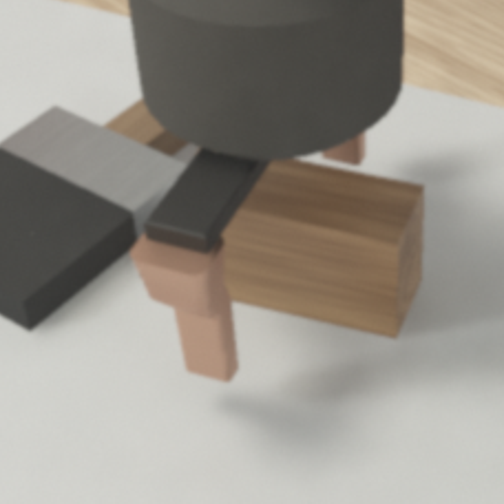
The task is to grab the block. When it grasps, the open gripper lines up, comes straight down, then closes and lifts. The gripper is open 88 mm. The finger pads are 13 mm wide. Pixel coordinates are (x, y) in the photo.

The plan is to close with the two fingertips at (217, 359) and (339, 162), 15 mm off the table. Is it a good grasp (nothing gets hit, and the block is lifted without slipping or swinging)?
Yes
